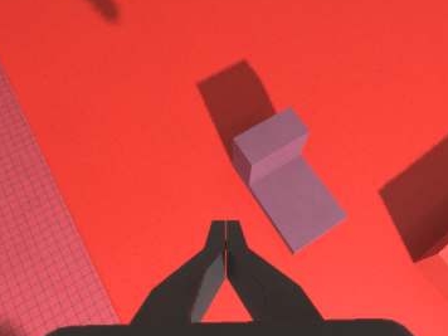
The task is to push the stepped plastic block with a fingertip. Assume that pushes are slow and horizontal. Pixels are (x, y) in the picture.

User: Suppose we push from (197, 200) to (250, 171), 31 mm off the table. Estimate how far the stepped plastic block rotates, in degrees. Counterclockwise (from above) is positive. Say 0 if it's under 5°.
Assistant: 0
